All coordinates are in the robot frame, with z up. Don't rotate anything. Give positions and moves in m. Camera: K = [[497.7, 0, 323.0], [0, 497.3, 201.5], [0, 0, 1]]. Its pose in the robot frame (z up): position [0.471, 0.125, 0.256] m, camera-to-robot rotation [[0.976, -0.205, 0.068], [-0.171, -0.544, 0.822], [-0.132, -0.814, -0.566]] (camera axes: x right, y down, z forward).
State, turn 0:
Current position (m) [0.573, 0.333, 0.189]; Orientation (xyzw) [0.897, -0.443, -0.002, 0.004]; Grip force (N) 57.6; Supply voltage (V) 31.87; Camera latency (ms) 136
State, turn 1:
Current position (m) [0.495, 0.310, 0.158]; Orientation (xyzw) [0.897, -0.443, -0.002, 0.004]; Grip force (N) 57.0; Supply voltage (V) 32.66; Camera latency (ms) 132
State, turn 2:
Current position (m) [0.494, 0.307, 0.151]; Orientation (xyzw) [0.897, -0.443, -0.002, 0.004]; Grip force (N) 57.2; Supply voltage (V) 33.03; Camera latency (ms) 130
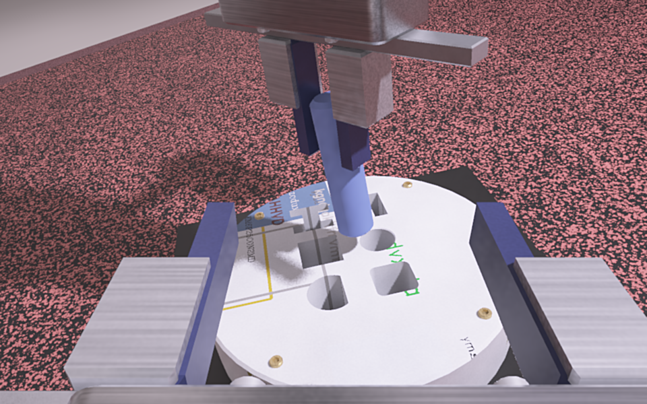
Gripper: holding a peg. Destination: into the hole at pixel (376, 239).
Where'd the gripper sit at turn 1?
[0.495, 0.310, 0.158]
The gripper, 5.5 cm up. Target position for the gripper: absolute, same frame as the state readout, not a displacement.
[0.494, 0.307, 0.206]
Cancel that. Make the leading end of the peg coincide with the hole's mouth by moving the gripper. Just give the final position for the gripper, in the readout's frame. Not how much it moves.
[0.504, 0.309, 0.141]
